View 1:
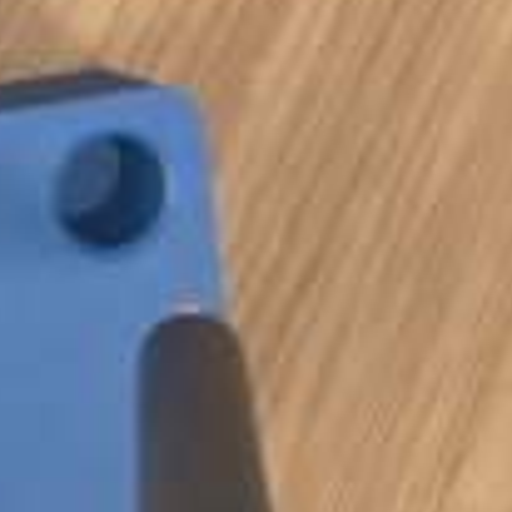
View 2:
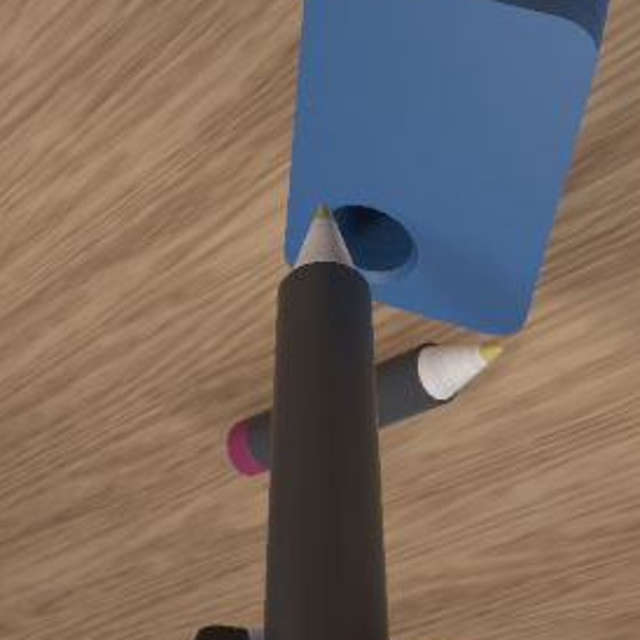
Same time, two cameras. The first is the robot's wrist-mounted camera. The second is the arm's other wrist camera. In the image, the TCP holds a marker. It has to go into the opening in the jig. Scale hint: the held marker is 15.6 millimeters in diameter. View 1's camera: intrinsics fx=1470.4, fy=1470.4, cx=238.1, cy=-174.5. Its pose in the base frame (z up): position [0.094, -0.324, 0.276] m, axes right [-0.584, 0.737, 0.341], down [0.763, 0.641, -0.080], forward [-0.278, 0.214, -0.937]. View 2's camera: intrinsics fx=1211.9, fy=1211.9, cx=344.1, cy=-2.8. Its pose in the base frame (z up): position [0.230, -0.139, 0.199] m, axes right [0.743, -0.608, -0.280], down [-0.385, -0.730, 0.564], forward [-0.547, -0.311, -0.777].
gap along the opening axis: 9.0 mm
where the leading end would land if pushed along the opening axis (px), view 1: (168, 290)
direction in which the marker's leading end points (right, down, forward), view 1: [-0.07, -0.07, 0.99]
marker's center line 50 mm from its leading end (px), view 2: (325, 432)
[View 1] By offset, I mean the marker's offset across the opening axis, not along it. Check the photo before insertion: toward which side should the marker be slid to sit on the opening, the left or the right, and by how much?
The left, 9.0 mm
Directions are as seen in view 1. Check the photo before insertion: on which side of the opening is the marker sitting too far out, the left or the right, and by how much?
The right, 9.0 mm
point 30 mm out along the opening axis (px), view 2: (319, 368)
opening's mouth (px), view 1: (115, 192)
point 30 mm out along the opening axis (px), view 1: (171, 224)
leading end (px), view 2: (323, 207)
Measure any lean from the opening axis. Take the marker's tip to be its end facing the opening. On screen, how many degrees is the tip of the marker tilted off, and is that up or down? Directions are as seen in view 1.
9°, up
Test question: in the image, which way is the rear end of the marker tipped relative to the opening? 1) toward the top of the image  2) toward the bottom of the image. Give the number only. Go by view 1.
2
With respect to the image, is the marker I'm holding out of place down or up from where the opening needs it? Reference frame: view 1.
down
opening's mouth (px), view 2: (364, 245)
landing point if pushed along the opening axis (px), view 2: (337, 173)
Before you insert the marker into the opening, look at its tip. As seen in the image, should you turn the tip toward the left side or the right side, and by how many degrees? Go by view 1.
The left side, 16 degrees
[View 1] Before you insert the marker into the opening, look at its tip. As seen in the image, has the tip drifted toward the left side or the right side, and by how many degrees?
The right side, 16 degrees
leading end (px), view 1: (185, 302)
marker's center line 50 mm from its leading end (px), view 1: (200, 462)
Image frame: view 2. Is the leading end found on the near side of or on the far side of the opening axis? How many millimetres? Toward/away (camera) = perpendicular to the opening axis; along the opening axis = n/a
near side, 15.8 mm
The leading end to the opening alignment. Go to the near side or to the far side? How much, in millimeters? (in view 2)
far side, 15.8 mm
